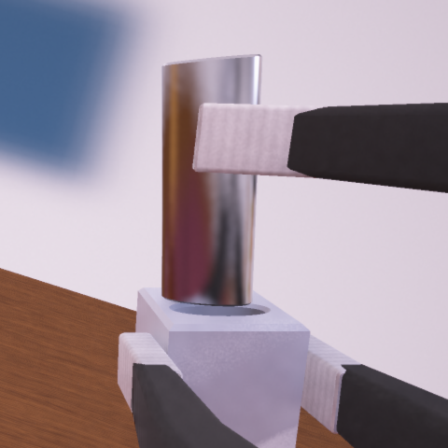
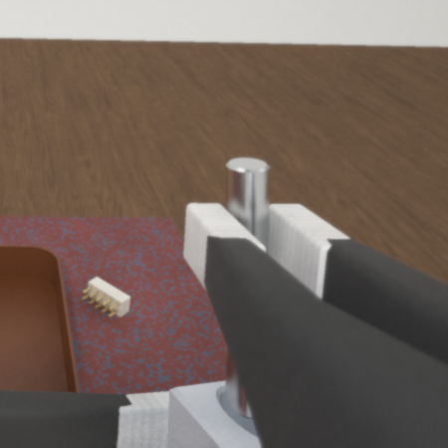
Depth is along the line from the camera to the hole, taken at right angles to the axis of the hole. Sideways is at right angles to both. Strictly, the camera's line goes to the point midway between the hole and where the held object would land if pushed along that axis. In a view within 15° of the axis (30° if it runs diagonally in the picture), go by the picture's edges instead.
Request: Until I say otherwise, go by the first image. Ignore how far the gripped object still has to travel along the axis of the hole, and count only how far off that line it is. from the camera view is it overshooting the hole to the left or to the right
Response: to the left
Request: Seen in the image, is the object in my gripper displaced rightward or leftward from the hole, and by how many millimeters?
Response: Leftward, 3.7 mm
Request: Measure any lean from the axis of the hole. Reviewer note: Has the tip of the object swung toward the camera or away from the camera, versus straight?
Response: The tip has swung 2° away from the camera.
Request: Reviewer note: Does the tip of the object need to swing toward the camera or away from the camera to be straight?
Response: The tip needs to swing 2° toward the camera.
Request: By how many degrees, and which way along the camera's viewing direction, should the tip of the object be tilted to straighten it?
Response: 2° toward the camera
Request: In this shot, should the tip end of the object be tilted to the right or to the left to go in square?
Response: It should be tilted to the left.
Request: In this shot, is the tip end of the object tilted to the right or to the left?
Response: It's tilted to the right.
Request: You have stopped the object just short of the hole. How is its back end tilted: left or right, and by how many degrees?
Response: Left, 3°
